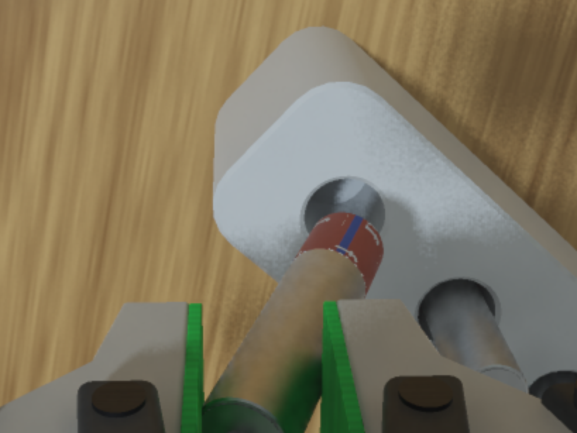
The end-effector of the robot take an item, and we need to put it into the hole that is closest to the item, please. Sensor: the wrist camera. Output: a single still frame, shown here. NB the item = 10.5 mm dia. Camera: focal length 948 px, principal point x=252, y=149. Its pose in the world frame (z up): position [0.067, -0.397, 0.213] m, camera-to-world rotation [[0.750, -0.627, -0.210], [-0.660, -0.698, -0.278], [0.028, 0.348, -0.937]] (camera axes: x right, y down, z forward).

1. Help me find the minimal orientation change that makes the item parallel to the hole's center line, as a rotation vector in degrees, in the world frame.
[12, 17, 0]

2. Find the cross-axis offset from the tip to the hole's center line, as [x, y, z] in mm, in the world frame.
[-1.8, -5.8, 0.0]

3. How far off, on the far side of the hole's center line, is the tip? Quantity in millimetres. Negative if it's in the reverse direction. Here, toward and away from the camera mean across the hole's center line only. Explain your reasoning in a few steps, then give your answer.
Tip at x=347, y=245, hole at x=345, y=218
Gap along the axis ≈ 21.2 mm
Pushed straight in, it lands at x=331, y=187
Its miss has a component of 34.0 px nearer to the camera
Scale that way ≈ 5.65 px/mm
Offset = 34.0 / 5.65 = 6.0 mm
Answer: -6.0

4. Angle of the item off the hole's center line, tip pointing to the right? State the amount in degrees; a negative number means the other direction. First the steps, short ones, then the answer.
Tip at x=347, y=245
30 mm back along its center line: x=282, y=365
If it were straight, that would be at x=380, y=366
The difference has a component of 94.0 px to the left
At about 9.01 px/mm, that's 94.0 / 9.01 = 10.4 mm
Its back end leans asin(10.4 / 30) = 20° that way, so its tip points to the right
Answer: 20

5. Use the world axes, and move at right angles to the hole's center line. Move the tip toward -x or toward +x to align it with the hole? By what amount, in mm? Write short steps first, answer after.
Move to the right ≈ 0.9 mm, along [0.90, -0.43, 0.00]
Move further from the camera ≈ 6.0 mm, along [-0.43, -0.90, 0.00]
x: 0.9 × 0.9 + 6.0 × -0.43 = -1.8 mm
Answer: -x, 1.8 mm

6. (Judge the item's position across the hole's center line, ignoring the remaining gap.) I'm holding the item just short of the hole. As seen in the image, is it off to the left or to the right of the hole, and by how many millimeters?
To the left, 0.9 mm

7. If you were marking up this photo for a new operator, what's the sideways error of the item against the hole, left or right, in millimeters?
Left, 0.9 mm
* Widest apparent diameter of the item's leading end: 73 px
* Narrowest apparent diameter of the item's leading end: 62 px
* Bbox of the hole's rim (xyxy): [304, 180, 385, 254]
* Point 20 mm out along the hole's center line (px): x=362, y=276
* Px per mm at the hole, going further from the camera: 5.6
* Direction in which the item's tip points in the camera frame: [0.33, -0.36, 0.87]
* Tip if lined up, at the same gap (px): x=363, y=280
